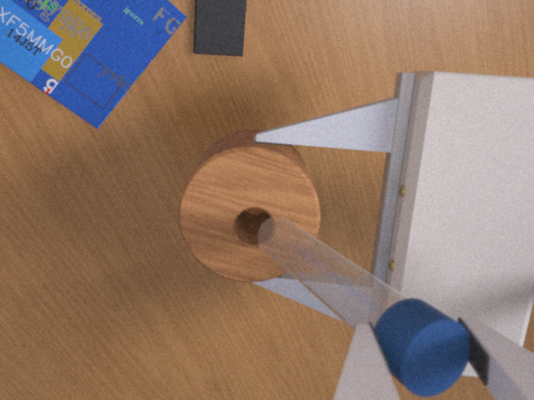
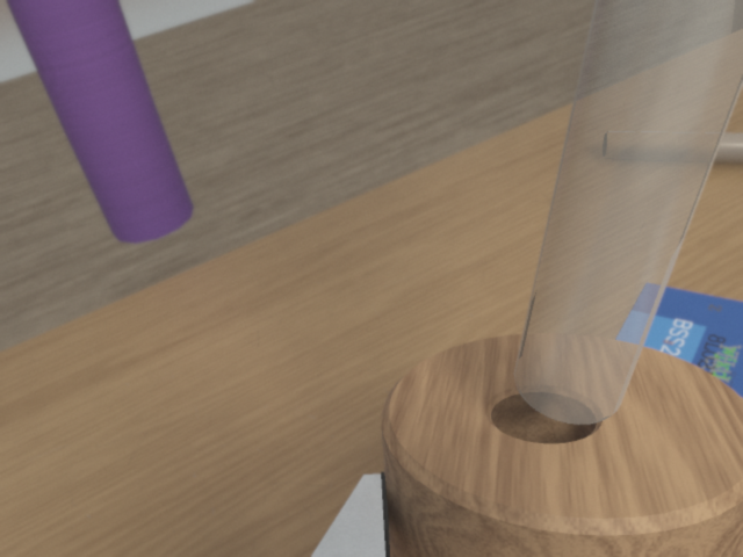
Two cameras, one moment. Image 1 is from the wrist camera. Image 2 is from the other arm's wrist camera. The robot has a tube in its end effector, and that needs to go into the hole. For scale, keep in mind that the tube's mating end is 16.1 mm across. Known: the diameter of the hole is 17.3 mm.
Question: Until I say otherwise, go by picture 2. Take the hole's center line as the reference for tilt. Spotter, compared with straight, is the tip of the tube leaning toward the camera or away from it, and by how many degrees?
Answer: Away from the camera, 18°

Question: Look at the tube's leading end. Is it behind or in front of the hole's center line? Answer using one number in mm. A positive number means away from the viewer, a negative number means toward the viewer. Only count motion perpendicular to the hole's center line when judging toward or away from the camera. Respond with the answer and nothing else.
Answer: -8

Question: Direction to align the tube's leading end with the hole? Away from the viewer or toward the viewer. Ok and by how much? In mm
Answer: Away, 8 mm

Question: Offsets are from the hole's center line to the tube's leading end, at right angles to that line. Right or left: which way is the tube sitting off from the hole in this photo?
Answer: right

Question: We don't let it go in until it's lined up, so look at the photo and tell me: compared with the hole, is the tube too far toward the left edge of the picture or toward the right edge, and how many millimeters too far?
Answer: Toward the right edge, 4 mm

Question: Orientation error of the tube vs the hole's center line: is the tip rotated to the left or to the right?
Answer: Left

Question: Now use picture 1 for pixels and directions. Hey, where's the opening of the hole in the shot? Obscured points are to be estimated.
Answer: (253, 227)

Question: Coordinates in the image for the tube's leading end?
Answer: (275, 234)

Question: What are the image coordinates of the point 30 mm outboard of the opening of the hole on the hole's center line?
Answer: (251, 253)

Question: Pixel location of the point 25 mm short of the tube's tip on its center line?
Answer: (299, 252)

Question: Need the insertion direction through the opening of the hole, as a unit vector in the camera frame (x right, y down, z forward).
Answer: [0.00, -0.28, 0.96]

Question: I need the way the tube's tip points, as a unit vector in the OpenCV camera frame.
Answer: [-0.35, -0.22, 0.91]

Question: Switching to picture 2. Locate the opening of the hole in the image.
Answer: (542, 411)

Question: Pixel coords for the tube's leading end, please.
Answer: (566, 386)

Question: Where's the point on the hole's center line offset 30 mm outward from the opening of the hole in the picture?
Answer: (546, 240)

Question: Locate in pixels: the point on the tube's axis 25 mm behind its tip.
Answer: (605, 254)

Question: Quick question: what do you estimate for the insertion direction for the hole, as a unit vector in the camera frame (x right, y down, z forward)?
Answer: [0.06, 0.94, 0.32]

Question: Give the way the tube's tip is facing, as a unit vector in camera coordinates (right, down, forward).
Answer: [-0.02, 0.78, 0.63]

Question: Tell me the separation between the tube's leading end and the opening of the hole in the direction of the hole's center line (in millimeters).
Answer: 10 mm

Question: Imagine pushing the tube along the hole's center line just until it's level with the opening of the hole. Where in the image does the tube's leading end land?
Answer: (564, 441)

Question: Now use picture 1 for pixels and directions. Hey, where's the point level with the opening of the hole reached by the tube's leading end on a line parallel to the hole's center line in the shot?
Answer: (274, 226)

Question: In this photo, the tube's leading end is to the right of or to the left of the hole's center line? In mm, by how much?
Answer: Right, 9 mm

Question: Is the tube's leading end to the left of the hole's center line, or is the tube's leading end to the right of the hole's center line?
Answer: Right
